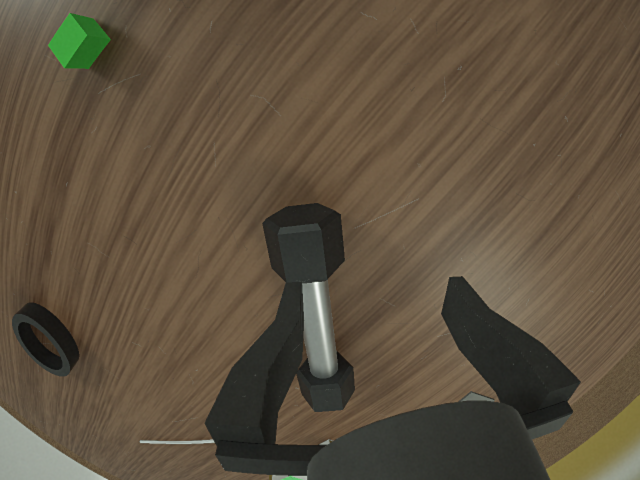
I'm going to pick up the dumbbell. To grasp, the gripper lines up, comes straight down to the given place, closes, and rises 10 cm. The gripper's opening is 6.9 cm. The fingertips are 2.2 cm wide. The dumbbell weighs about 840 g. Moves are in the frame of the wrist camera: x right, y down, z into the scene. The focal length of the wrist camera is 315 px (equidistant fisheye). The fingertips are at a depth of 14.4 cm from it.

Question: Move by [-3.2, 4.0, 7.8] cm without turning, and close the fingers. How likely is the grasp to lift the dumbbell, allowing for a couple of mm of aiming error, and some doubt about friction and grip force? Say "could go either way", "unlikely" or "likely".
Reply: unlikely
